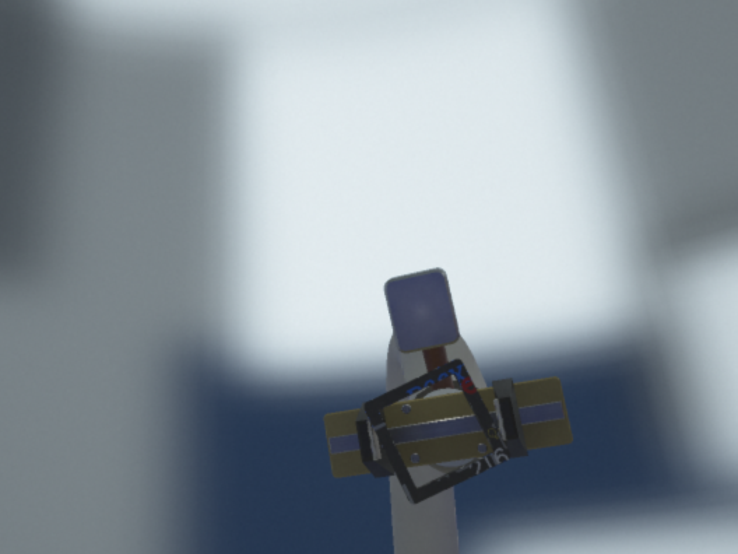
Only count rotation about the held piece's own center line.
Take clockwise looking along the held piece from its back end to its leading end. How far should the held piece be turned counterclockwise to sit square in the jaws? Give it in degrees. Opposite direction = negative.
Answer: 17
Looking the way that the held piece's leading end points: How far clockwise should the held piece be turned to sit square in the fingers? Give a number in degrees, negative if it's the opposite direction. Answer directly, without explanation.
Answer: -17
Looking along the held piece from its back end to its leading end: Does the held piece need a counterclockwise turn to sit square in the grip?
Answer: Yes
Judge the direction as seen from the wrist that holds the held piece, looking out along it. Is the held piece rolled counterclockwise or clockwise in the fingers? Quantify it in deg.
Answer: 17 degrees clockwise
